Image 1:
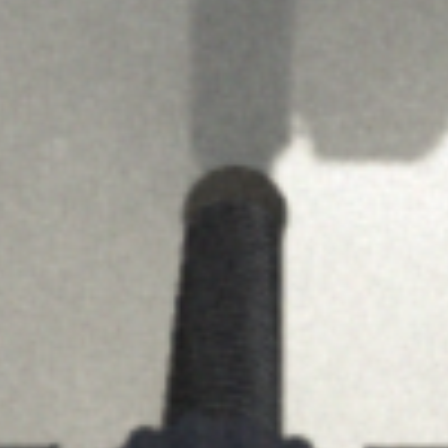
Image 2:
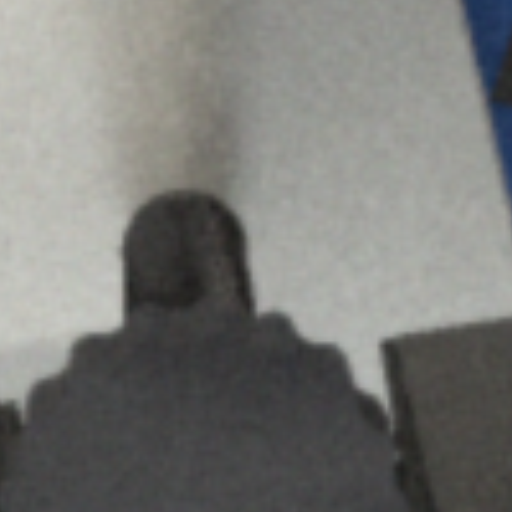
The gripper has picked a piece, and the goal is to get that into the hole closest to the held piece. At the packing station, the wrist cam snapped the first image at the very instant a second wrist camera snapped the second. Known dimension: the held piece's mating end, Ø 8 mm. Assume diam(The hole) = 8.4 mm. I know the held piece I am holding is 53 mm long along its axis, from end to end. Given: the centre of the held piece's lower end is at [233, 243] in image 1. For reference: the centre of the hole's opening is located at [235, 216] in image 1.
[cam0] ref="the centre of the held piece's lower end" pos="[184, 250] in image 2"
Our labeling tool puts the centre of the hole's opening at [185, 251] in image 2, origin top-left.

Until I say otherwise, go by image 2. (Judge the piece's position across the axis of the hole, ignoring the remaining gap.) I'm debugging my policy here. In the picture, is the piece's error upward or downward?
Upward

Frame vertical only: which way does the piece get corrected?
Toward the bottom

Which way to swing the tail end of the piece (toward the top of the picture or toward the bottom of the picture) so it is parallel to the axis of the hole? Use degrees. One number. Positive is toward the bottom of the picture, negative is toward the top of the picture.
0
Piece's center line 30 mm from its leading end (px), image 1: [222, 423]
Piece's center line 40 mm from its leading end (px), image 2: [198, 444]
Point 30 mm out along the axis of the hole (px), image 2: [194, 385]
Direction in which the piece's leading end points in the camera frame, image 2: [-0.02, -0.15, 0.99]
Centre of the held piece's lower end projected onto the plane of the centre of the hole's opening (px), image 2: [183, 238]
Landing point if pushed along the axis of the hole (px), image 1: [234, 227]
